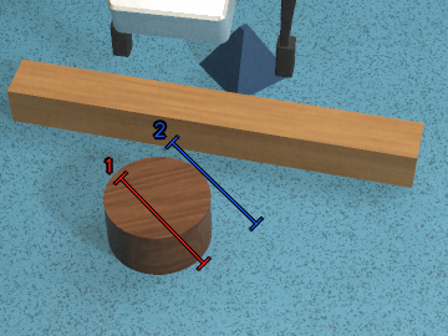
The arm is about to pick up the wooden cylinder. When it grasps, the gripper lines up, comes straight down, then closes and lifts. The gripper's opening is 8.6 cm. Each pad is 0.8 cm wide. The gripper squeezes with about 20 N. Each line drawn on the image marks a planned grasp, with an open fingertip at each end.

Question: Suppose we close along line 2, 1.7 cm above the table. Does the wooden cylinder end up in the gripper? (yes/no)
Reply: no
